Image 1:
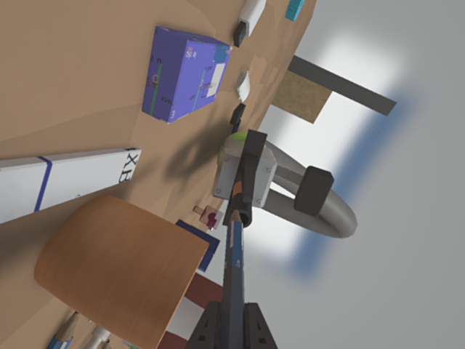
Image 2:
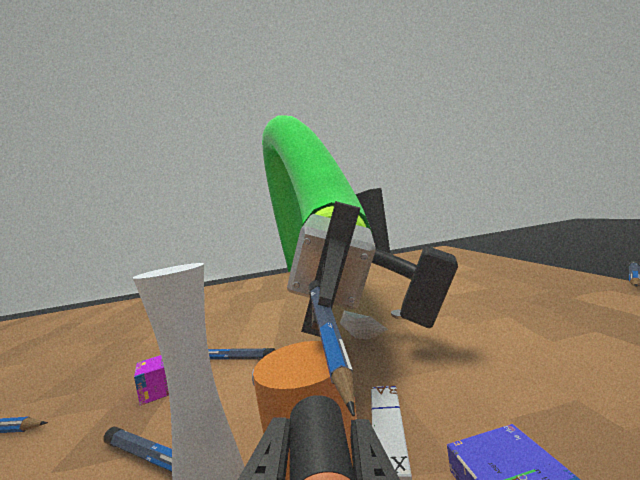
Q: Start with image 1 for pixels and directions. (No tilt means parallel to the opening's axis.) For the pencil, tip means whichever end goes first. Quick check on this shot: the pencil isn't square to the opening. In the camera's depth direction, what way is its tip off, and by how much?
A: Toward the camera, 4°
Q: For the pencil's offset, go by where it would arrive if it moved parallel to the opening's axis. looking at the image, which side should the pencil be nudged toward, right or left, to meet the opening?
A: right
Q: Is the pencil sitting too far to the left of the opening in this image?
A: Yes
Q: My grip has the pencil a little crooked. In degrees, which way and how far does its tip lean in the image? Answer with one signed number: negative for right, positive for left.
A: 2°
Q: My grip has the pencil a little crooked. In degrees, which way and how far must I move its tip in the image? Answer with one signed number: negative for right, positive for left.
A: -2°
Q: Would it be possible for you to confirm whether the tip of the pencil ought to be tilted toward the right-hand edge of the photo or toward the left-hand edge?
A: It ought to be tilted toward the right-hand edge.
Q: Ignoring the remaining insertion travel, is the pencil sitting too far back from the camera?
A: No.
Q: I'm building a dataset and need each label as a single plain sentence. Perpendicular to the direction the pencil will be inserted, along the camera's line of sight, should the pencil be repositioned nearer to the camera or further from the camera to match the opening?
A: It should be repositioned further from the camera.
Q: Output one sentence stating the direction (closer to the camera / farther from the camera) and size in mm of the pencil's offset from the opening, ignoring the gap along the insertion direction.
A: The pencil is 14 mm closer to the camera.
